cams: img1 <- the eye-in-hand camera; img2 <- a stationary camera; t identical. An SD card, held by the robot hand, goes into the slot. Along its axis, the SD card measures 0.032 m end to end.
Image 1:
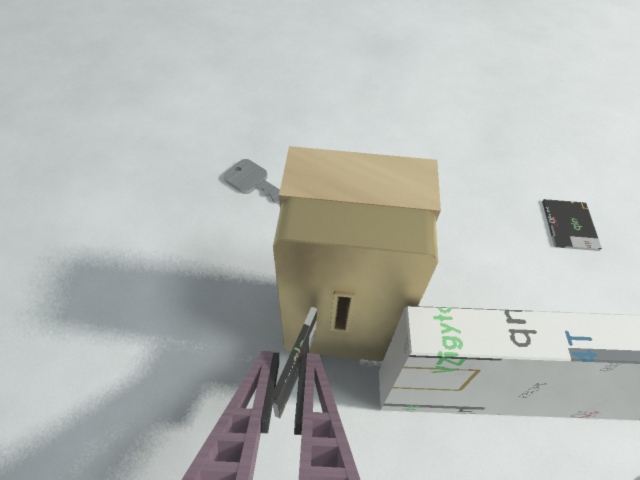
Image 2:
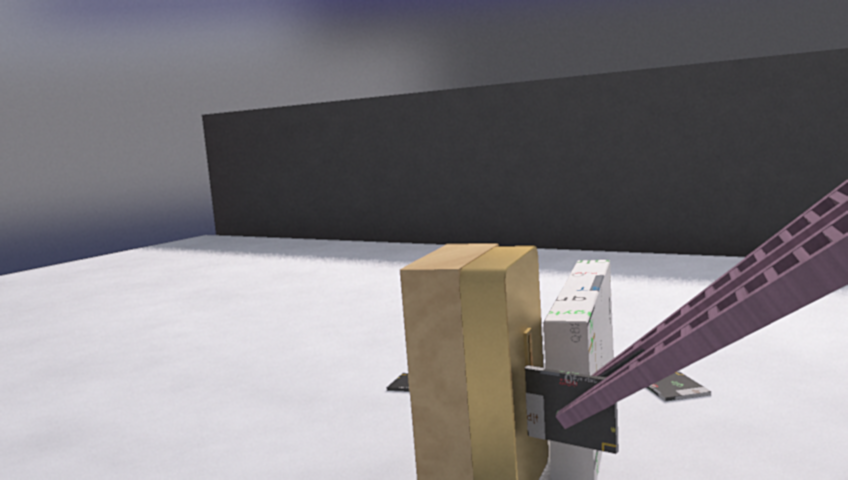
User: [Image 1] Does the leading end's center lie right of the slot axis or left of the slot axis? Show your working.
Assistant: Leading end at (313, 322), slot at (342, 314)
Gap along the axis ≈ 0.5 mm
Pushed straight in, it lands at (313, 320)
Its miss has a component of 27.3 px left
Scale that way ≈ 2.86 px/mm
Offset = 27.3 / 2.86 = 9.5 mm
Final answer: Left
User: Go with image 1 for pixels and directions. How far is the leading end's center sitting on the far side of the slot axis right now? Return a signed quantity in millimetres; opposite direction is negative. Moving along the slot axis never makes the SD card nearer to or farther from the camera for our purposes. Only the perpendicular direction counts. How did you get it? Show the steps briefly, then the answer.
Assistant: Image 1: leading end at (313, 322), slot at (342, 314)
Image 2: leading end at (527, 400), slot at (531, 370)
Let g be the gap along the axis, d the offset away from image 1's camera, and s the offset to the right in image 1
s ≈ -9.6 mm
In image 1 it looks 3.5 mm out along the axis: 0.9 g + 0.43 d + 0.01 s = 3.5
In image 2 it looks 10.2 mm across the axis (down is positive): 0.95 d - 0.32 s = 10.2
Solving: g = 0.4 mm, d = 7.5 mm
Final answer: 7.5
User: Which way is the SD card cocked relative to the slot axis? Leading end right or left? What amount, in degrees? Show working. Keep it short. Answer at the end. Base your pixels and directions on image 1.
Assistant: Leading end at (313, 322)
30 mm back along its center line: (278, 402)
If it were straight, that would be at (303, 409)
The difference has a component of 25.5 px left
At about 3.13 px/mm, that's 25.5 / 3.13 = 8.1 mm
Its rear end leans asin(8.1 / 30) = 16° that way, so its leading end points right
Final answer: Right, 16°
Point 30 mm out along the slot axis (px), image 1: (334, 404)
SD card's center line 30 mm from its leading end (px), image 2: (610, 415)
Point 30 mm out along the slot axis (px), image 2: (619, 374)
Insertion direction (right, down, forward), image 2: [-0.93, 0.01, 0.37]
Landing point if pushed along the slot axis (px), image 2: (526, 400)
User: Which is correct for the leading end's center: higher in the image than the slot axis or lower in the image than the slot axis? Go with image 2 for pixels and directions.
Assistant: Lower
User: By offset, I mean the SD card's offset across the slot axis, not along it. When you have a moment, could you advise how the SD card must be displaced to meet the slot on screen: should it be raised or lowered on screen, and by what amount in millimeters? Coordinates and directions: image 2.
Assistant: Raised, 10.3 mm
